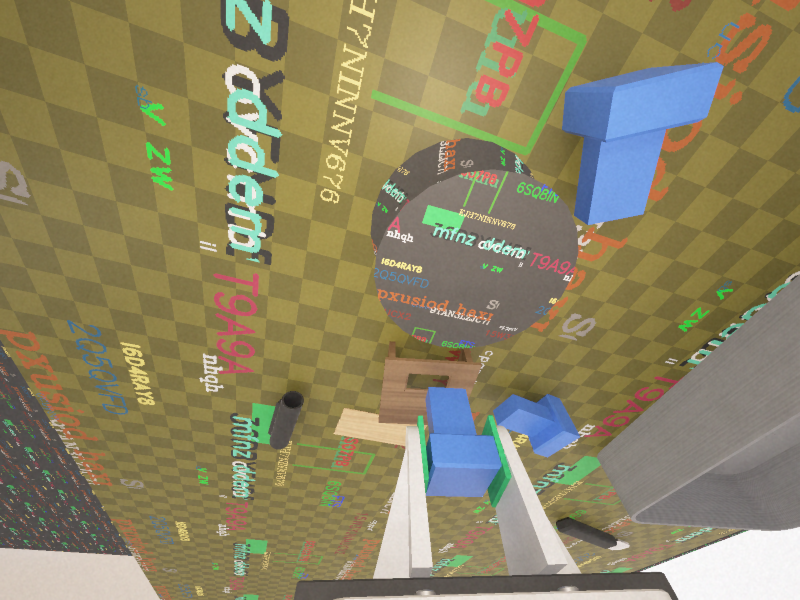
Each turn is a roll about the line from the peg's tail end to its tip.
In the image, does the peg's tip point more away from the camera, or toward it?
away
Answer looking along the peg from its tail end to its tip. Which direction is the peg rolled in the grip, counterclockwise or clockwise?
clockwise
